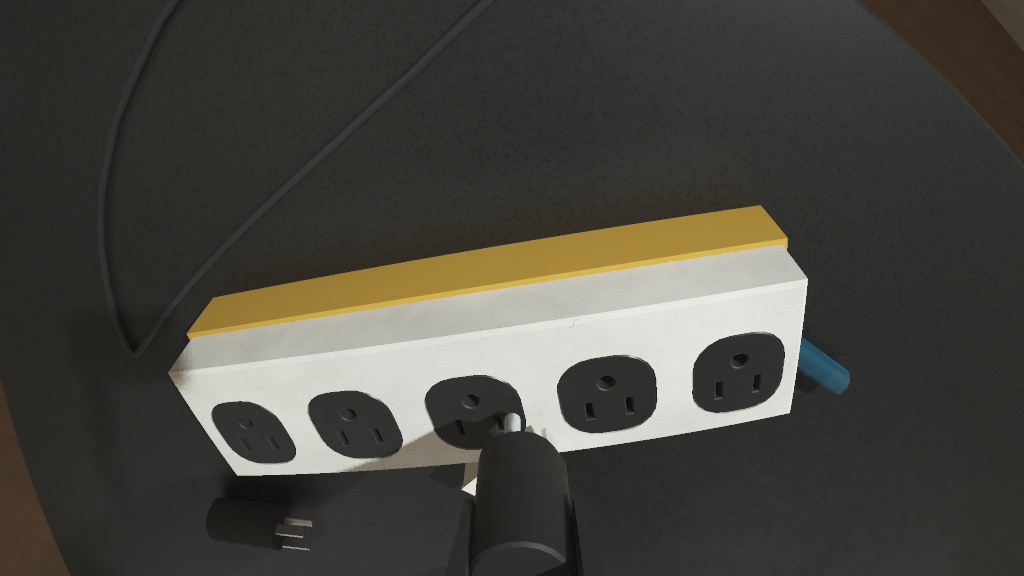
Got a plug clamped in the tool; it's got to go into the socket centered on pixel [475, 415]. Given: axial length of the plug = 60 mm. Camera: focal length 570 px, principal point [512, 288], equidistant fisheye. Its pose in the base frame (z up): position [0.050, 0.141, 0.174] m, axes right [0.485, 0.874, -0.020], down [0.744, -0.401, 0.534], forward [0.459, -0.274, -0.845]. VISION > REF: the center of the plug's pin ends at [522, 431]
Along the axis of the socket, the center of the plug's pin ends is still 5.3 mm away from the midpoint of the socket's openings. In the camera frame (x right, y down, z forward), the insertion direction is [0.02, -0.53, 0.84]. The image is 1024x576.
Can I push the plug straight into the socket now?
No. Swing the plug's tail end 11.3° away from the camera, pivoting on its leading end. Roll it 20.5° clockwise, as seen from its tail end. Move the plug 14.8 mm left and 1.1 mm towards the camera. Then slide it straight in.
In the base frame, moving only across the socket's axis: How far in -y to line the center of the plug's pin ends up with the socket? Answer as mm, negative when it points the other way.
+12.0
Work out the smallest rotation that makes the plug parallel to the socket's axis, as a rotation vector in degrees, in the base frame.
[6, 10, 0]
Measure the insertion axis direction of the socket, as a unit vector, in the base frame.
[0.00, 0.00, -1.00]
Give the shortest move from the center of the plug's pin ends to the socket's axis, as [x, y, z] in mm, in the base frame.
[-8.7, -12.0, 0.0]
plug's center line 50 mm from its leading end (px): [523, 551]
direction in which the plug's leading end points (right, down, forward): [0.01, -0.36, 0.93]
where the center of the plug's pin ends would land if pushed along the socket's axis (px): [522, 419]
